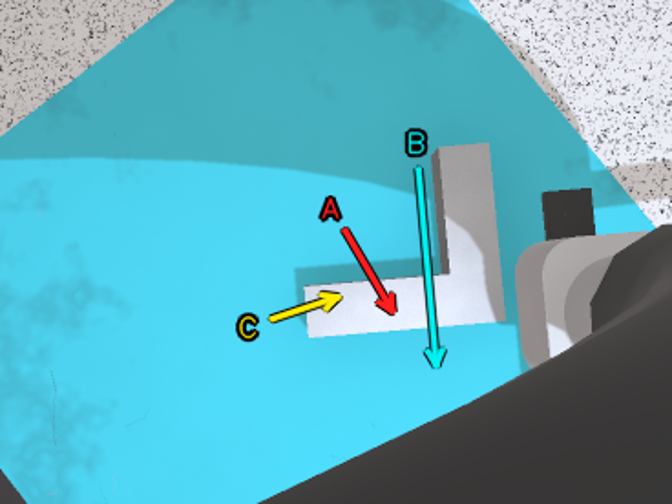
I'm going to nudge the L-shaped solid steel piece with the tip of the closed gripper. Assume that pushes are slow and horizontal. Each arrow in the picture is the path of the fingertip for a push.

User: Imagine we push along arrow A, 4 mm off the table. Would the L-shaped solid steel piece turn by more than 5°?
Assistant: Yes.
